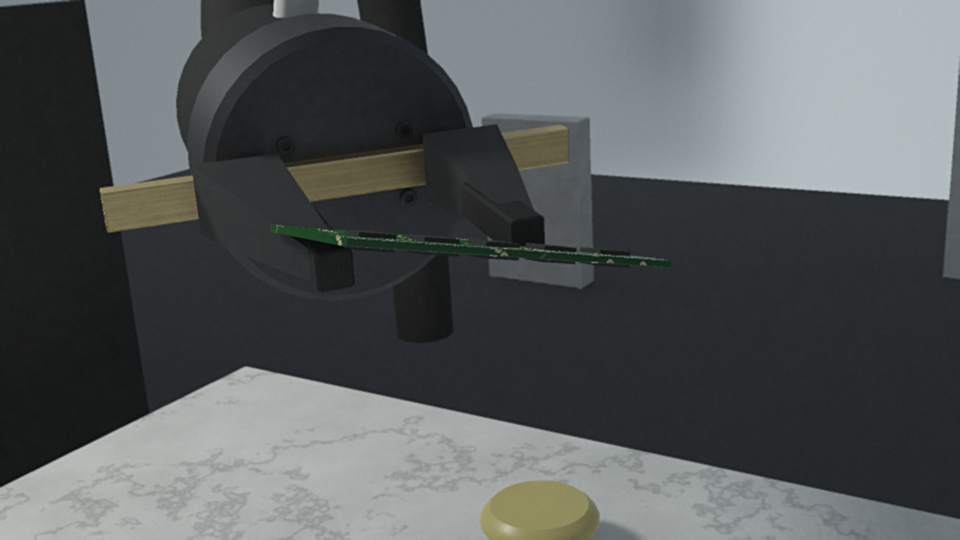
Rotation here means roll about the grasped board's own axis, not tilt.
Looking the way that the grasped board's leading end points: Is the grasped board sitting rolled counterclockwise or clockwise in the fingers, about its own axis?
counterclockwise
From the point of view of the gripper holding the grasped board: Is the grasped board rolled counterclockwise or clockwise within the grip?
counterclockwise
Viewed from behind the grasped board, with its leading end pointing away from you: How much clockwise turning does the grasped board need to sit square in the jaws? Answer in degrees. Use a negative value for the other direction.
+13
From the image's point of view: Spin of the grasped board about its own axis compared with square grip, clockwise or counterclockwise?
clockwise
